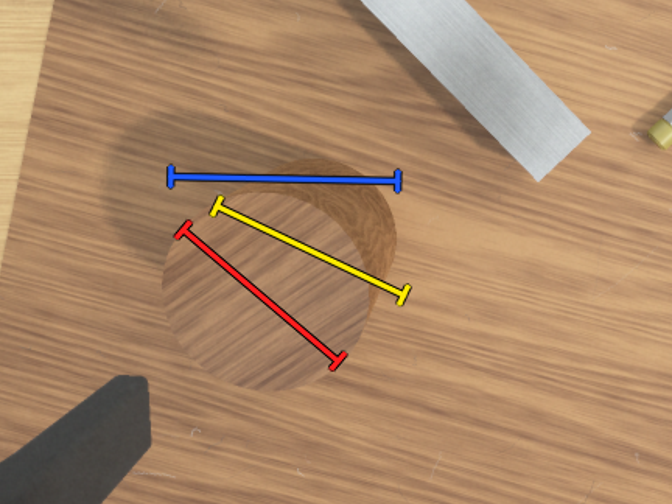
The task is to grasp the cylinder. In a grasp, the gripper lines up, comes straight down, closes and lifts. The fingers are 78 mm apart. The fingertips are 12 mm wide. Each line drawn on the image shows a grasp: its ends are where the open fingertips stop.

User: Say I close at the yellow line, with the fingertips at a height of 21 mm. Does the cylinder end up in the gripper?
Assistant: Yes
